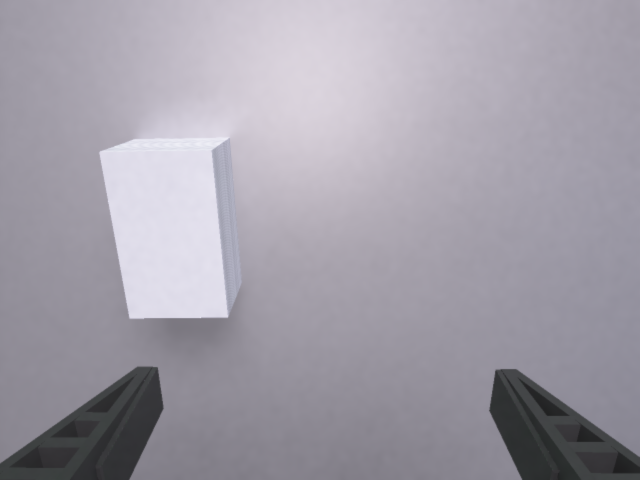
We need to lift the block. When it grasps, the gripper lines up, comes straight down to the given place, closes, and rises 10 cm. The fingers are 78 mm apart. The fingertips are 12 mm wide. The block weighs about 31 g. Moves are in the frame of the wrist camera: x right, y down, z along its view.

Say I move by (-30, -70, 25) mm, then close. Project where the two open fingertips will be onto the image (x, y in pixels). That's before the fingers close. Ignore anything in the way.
(86, 118) and (354, 118)

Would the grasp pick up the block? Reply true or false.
false
